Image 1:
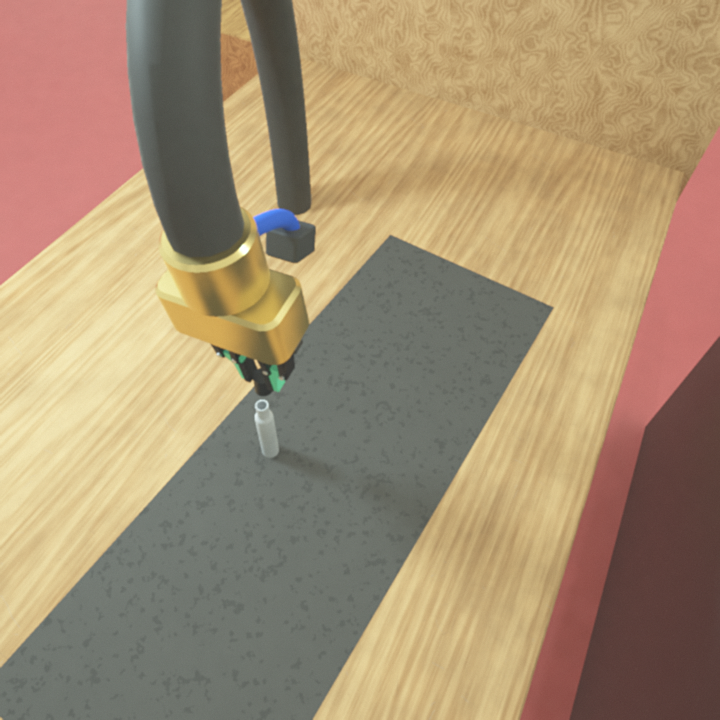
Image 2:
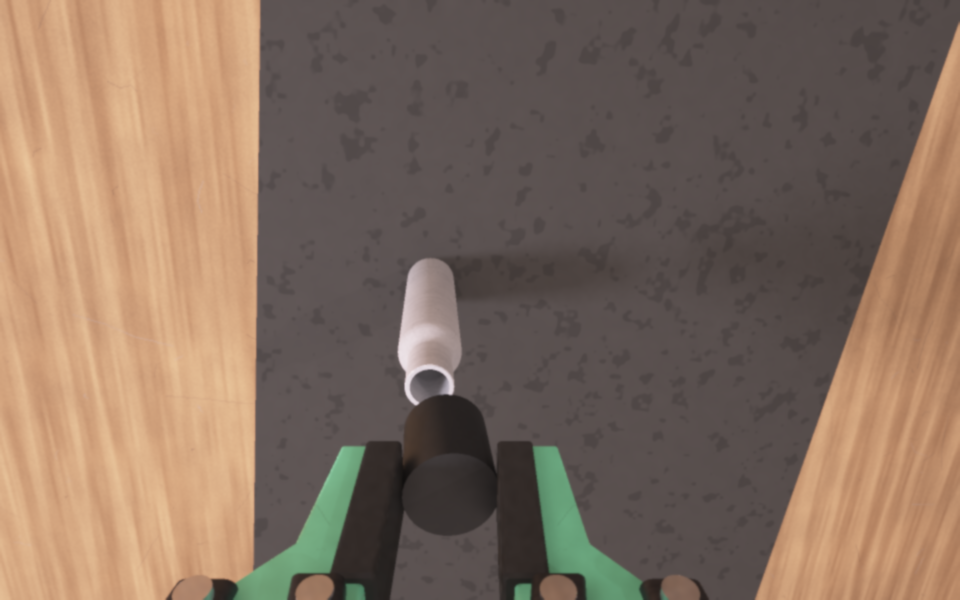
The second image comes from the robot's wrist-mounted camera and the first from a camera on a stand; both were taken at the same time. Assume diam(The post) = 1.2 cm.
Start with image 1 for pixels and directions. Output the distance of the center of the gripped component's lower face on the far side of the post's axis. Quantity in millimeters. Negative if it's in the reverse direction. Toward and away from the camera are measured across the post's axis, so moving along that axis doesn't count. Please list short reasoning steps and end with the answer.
Image 1: leading end at (263, 388), post at (261, 405)
Image 2: leading end at (444, 429), post at (429, 387)
Let g be the gap along the axis, d the offset away from image 1's camera, and s the offset to the right in image 1
s ≈ 4.6 mm
In image 1 it looks 13.9 mm out along the axis: 0.54 g + 0.84 d - 0.01 s = 13.9
In image 2 it looks 8.5 mm out along the axis: 0.46 g - 0.67 d - 0.58 s = 8.5
Solving: g = 25.0 mm, d = 0.5 mm
=> 0.5

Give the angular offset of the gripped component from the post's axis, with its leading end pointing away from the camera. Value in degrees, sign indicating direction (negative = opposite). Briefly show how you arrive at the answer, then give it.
Leading end at (263, 388)
20 mm back along its center line: (262, 376)
If it were straight, that would be at (261, 376)
The difference has a component of 0.3 px closer to the camera
At about 0.94 px/mm, that's 0.3 / 0.94 = 0.3 mm
Its tail end leans asin(0.3 / 20) = 1° that way, so its leading end points farther from the camera
=> 1
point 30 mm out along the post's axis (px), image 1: (258, 387)
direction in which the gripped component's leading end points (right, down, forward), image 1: [-0.07, 0.59, 0.81]
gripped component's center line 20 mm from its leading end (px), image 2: (450, 491)
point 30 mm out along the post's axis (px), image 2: (429, 458)
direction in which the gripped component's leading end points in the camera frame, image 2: [-0.11, -0.32, 0.94]
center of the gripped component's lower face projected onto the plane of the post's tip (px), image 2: (442, 375)
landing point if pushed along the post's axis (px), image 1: (266, 403)
